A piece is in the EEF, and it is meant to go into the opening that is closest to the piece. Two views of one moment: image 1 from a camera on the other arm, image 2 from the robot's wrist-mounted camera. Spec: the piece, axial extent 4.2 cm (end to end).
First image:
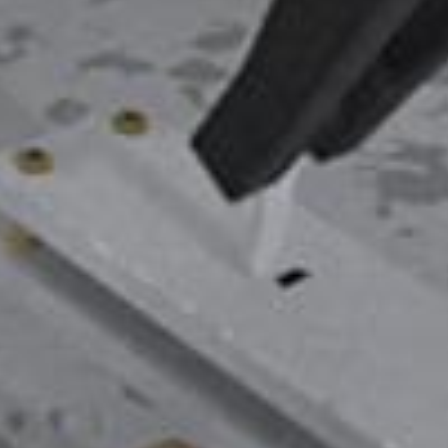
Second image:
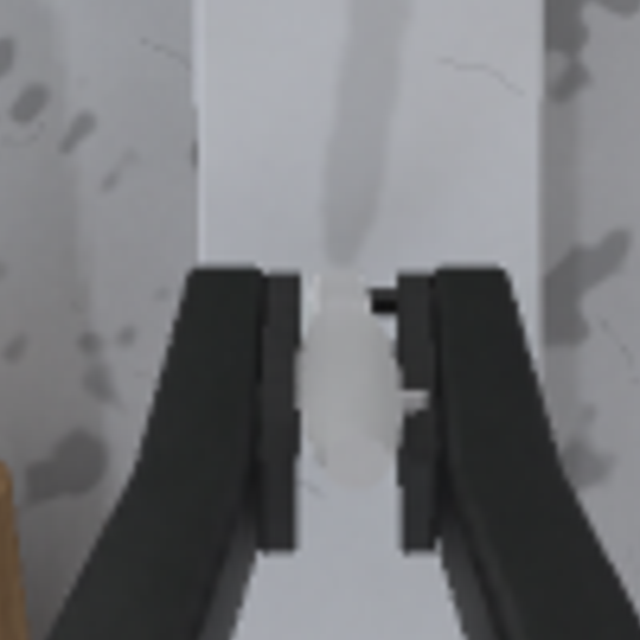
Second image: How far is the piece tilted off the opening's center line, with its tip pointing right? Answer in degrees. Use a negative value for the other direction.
-2
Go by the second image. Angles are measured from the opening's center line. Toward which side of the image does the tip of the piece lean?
Left
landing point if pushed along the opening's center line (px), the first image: [257, 278]
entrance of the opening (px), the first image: [291, 277]
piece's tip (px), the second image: [337, 276]
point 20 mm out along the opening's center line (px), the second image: [387, 379]
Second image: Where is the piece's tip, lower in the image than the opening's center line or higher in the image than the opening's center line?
higher
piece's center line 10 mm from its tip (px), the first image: [271, 207]
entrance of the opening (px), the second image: [381, 303]
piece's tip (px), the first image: [258, 274]
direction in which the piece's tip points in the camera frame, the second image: [-0.03, -0.03, 1.00]
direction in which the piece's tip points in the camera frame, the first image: [-0.05, 0.76, 0.64]
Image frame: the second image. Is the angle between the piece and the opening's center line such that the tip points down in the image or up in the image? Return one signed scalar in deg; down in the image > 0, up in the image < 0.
0
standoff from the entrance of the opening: 1 mm
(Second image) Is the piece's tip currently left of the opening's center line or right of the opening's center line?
left
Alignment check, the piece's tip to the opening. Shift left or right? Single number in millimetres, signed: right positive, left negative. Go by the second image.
4
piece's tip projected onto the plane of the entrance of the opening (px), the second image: [337, 274]
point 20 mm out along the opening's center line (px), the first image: [316, 141]
